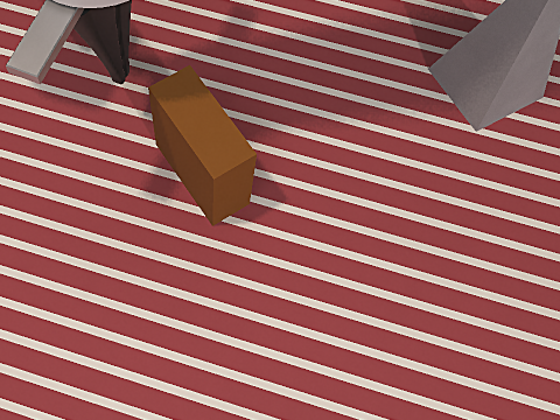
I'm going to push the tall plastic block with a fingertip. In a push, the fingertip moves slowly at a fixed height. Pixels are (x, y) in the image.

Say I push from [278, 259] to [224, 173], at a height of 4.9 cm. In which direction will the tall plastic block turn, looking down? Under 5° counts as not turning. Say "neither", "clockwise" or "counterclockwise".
neither
